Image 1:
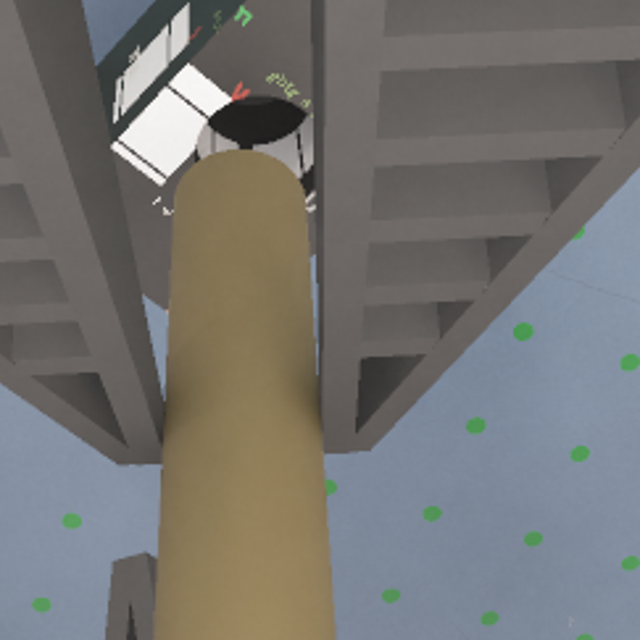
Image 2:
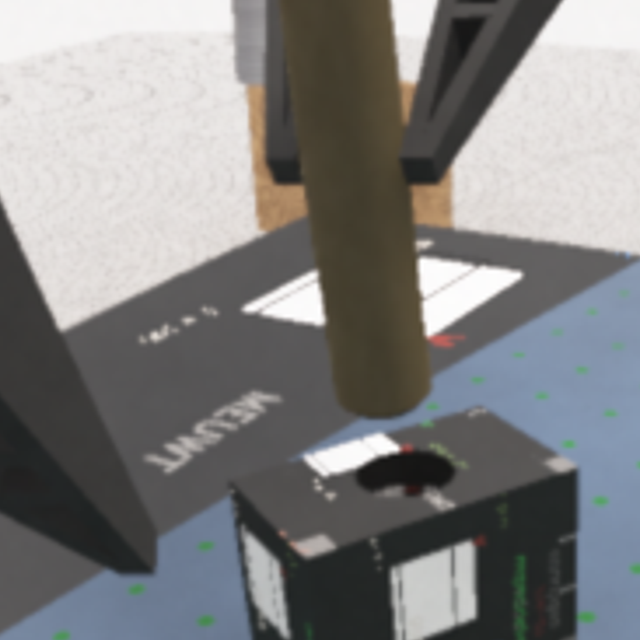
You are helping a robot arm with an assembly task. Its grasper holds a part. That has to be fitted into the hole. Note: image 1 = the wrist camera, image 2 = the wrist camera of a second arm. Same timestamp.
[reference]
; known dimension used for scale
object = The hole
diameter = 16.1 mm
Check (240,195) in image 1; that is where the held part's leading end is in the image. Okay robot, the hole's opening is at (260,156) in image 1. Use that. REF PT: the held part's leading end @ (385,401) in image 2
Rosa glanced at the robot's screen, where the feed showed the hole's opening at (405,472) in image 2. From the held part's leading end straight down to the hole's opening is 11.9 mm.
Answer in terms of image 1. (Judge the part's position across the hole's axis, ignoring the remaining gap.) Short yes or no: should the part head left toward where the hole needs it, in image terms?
No

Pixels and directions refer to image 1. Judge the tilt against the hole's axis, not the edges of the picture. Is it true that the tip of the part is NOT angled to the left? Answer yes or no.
yes

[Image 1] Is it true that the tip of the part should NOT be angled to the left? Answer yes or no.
no

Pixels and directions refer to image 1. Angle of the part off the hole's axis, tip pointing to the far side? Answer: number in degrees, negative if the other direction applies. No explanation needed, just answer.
-7

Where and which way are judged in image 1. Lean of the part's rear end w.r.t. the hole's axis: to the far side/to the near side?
far side
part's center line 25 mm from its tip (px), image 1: (241,329)
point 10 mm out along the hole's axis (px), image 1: (263,193)
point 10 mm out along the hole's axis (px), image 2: (401,415)
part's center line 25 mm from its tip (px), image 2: (366,254)
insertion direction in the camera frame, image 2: [0.01, 0.88, 0.48]
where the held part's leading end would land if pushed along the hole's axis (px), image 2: (389,469)
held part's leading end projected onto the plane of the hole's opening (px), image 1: (237,152)

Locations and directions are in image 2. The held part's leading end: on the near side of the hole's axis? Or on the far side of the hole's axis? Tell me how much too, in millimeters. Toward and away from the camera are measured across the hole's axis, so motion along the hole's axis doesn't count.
1.5 mm to the far side

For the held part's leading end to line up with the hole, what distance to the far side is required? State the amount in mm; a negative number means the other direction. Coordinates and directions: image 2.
-1.5
